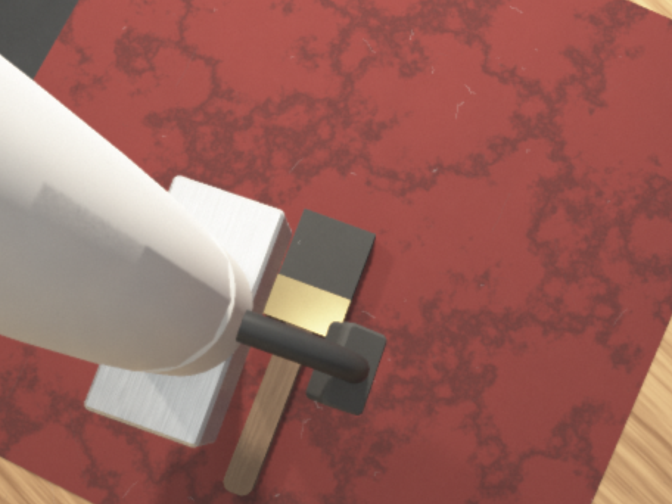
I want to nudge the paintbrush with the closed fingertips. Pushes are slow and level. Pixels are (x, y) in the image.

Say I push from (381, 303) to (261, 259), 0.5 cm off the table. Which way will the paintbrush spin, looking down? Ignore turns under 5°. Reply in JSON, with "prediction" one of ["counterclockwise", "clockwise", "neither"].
{"prediction": "counterclockwise"}
